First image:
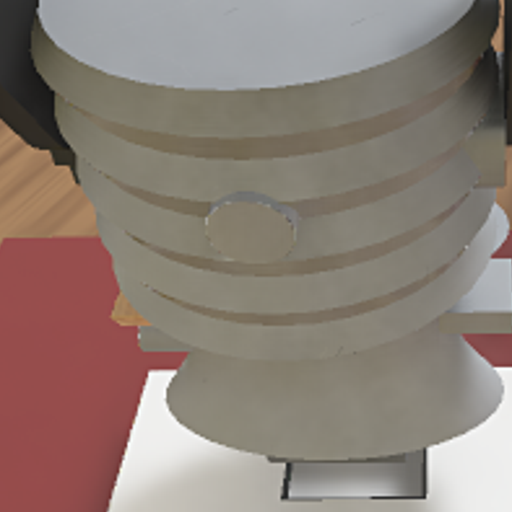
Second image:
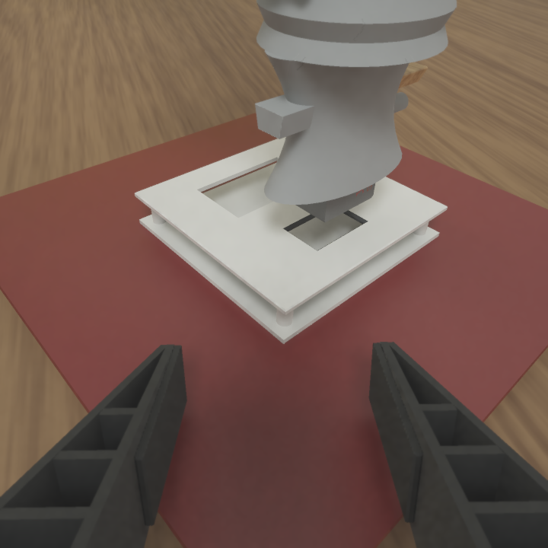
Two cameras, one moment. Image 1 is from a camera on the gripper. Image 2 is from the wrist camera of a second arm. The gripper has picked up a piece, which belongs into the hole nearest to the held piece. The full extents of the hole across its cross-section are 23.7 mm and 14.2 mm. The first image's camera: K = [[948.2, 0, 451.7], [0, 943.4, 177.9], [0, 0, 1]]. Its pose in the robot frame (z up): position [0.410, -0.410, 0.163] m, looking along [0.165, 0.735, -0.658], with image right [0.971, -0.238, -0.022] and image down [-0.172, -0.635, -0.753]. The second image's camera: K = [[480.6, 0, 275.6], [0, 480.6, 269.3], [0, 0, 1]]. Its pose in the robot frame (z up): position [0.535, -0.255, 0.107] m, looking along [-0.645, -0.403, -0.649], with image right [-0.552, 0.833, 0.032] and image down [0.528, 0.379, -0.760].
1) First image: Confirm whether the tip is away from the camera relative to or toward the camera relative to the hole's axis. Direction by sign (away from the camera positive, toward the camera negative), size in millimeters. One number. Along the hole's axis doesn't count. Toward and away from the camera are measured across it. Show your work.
The first image: tip at [341, 429], hole at [357, 459]
The second image: tip at [333, 201], hole at [326, 224]
Let g be the gap along the axis, d the offset away from the first image's camera, and s the offset to the right in the first image
s ≈ -1.8 mm
In the first image it looks 5.4 mm out along the axis: 0.54 g + 0.84 d + 0.01 s = 5.4
In the second image it looks 7.8 mm out along the axis: 0.82 g - 0.25 d - 0.51 s = 7.8
Solving: g = 8.7 mm, d = 0.9 mm
So: 0.9

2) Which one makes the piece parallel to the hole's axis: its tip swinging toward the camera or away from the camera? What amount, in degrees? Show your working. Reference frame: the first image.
If it were straight, the piece would be seen about 35° from end-on
It's seen about 34° from end-on
Its back end leans 35 - 34 = 1° toward the camera, so its tip points away from the camera
So: 1° toward

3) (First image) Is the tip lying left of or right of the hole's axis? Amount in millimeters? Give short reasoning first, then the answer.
Tip at [341, 429], hole at [357, 459]
Gap along the axis ≈ 8.6 mm
Pushed straight in, it lands at [346, 457]
Its miss has a component of 10.3 px left
Scale that way ≈ 5.61 px/mm
Offset = 10.3 / 5.61 = 1.8 mm
So: 1.8 mm left
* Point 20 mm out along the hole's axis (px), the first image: [346, 392]
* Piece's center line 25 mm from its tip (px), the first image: [326, 340]
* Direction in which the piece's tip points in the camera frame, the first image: [0.02, 0.74, 0.67]
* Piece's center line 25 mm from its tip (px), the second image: [342, 129]
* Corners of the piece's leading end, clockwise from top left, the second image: [295, 205], [341, 182], [370, 198], [324, 222]
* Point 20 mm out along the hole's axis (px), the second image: [332, 172]
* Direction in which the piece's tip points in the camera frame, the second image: [-0.02, 0.77, 0.64]
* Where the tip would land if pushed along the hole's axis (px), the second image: [330, 223]

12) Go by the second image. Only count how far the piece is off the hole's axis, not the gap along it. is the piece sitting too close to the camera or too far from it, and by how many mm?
too far from the camera, 1.3 mm

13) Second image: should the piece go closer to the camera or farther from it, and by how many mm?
closer to the camera, 1.3 mm
